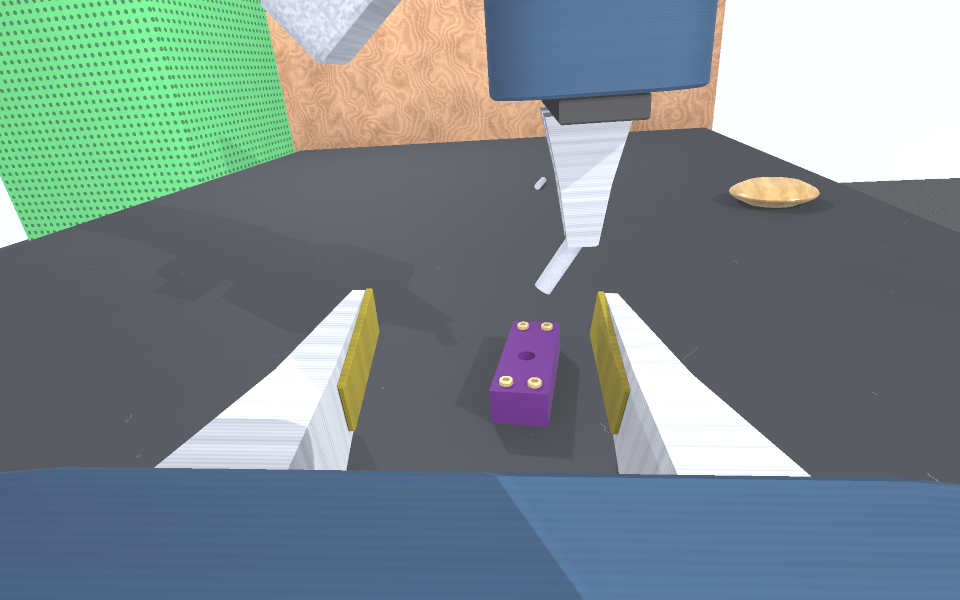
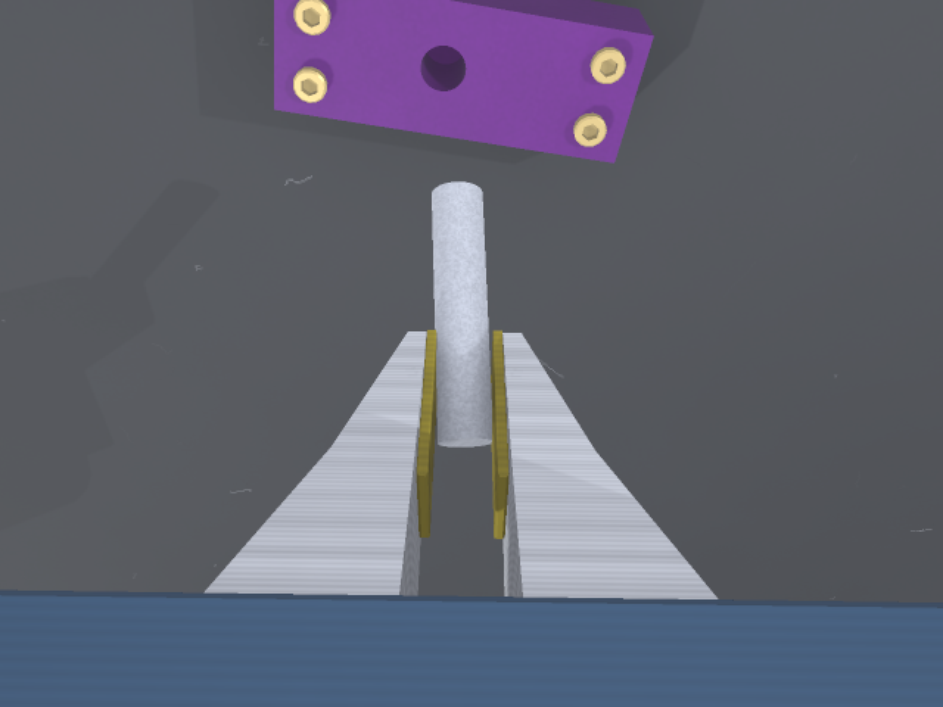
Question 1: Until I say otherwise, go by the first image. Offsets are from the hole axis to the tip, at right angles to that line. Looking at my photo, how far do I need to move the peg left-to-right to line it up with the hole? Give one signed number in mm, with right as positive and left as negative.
-7 mm
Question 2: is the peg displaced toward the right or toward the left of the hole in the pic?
toward the right
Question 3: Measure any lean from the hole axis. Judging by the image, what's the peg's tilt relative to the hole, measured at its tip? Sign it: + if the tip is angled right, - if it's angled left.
-34°
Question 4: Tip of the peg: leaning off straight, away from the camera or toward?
Toward
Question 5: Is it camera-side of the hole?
No.
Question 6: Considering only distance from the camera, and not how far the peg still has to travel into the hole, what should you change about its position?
Move it closer to the camera
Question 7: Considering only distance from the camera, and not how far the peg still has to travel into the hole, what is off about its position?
It is too far from the camera
